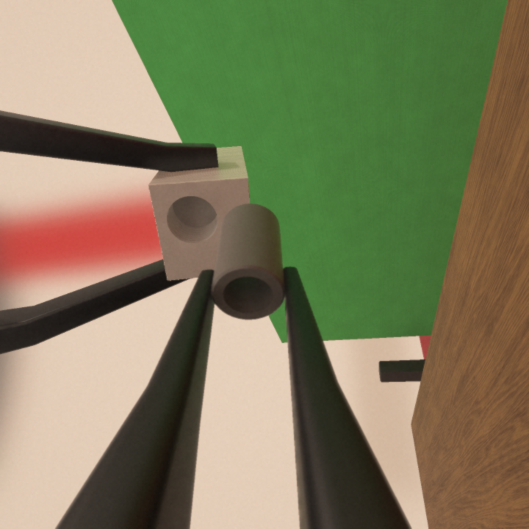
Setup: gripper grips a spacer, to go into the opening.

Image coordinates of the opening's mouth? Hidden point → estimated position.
(192, 220)
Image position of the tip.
(250, 229)
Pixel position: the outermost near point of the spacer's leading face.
(253, 203)
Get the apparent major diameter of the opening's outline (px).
51
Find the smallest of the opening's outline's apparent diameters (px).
47
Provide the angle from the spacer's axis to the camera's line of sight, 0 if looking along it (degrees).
32
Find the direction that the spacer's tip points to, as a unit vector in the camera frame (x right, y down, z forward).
[-0.01, -0.61, 0.79]
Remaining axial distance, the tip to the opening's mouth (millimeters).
21.2 mm
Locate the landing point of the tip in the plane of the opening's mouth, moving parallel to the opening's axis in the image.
(247, 206)
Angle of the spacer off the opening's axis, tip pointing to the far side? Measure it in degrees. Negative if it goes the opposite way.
-11
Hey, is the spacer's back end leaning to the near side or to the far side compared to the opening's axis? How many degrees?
11° to the far side
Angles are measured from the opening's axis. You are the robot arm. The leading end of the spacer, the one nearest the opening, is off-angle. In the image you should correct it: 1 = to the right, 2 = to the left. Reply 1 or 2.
2
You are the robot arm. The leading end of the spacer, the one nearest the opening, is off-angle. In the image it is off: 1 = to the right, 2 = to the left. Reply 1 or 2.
1
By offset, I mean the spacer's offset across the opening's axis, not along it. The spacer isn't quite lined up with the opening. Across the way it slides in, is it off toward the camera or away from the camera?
toward
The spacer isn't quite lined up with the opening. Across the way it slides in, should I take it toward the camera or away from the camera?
away
